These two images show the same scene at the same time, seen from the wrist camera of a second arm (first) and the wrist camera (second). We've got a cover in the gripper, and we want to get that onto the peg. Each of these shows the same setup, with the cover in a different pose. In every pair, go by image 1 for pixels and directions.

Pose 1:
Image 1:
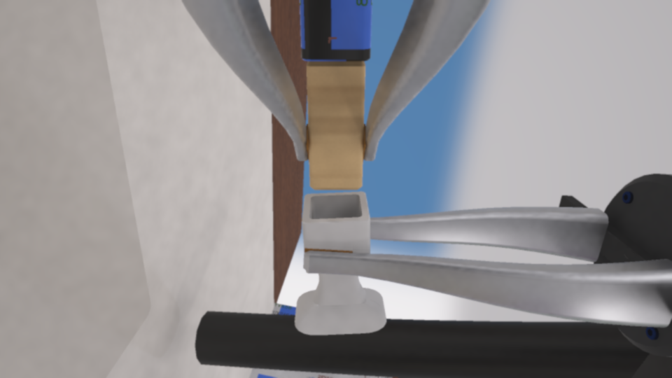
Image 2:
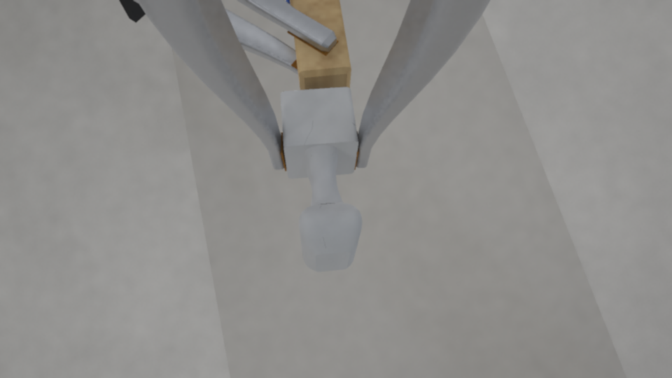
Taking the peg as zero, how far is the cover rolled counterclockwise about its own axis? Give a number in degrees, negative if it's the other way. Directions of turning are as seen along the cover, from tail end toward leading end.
-1
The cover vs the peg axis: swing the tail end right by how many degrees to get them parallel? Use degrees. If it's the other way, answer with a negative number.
-2
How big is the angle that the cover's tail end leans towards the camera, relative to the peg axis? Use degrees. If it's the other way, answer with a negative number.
+1
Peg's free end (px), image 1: (336, 181)

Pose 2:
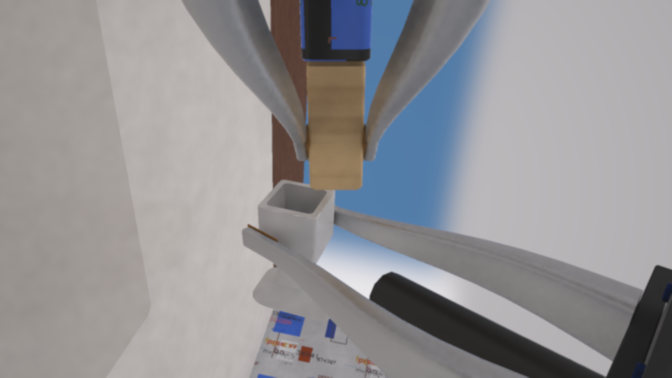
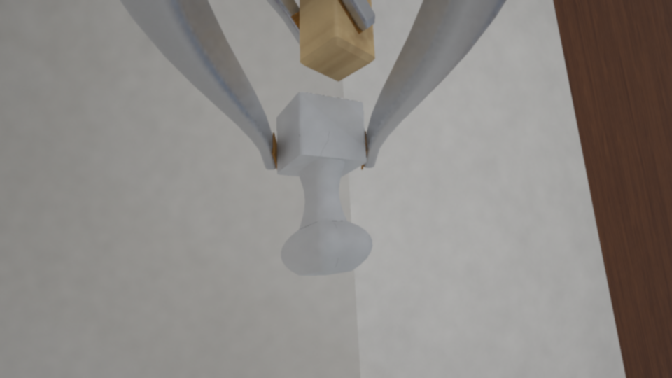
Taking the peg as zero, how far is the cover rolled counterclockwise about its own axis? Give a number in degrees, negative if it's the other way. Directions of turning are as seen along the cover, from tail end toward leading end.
+18
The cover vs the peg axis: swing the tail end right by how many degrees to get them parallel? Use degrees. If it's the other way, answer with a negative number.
+2
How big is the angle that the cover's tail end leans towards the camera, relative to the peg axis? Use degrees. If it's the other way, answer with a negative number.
-3
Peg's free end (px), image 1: (336, 181)

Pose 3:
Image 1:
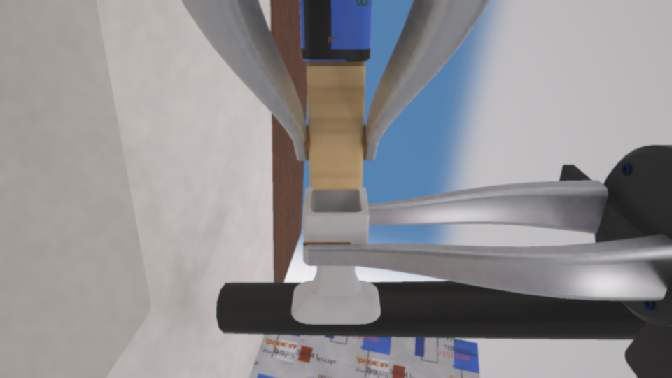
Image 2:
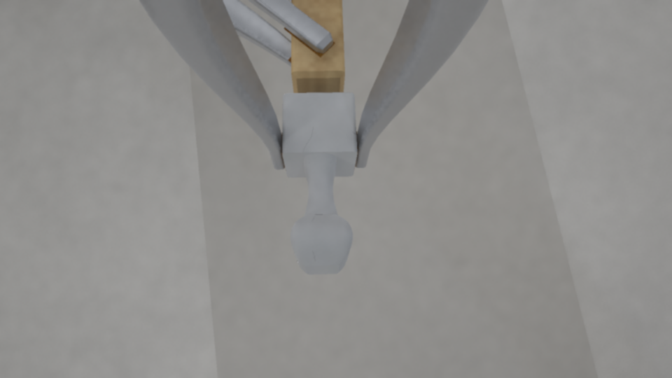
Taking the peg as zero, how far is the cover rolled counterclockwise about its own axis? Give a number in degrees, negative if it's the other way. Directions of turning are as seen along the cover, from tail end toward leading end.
0
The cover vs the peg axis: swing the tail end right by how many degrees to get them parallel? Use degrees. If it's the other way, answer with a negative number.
0
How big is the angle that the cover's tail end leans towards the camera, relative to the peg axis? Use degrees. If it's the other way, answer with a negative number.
0
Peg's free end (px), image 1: (336, 181)

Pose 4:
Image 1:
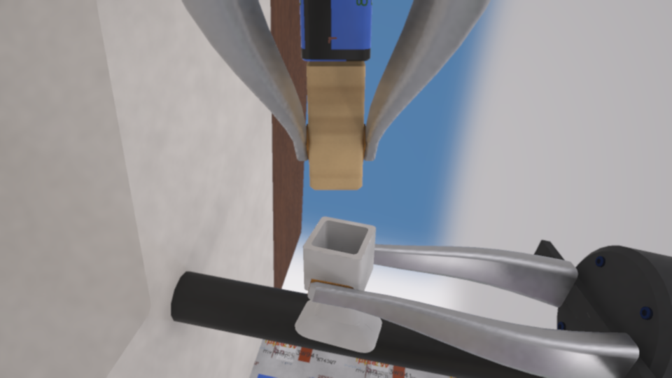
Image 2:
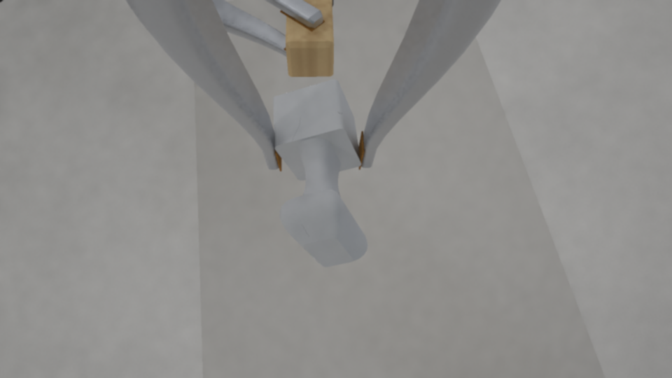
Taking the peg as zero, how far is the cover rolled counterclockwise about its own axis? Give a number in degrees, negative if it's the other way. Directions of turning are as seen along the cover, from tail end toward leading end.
+18
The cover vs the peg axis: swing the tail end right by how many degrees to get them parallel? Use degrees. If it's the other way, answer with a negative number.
+1
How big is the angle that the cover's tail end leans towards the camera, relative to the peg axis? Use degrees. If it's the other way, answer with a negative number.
-4
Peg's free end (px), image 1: (336, 181)

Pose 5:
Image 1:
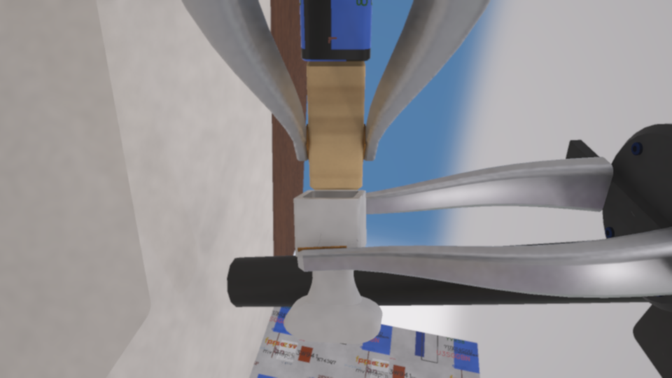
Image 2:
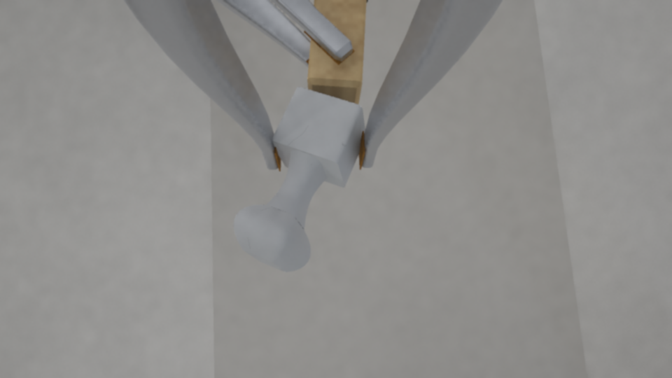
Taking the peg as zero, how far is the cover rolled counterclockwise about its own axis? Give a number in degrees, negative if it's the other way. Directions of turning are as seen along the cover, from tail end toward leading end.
+9
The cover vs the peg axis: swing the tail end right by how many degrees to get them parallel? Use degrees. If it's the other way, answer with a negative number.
-1
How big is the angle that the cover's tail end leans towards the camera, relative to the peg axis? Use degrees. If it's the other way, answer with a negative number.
+19
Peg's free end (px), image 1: (336, 181)
